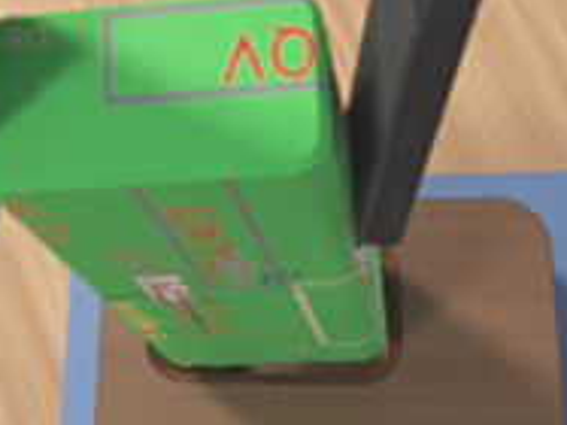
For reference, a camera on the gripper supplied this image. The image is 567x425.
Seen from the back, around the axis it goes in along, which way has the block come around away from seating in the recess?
Counterclockwise

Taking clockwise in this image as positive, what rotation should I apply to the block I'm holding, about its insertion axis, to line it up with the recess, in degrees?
+3°

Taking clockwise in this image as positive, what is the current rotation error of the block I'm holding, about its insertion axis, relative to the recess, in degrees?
-3°
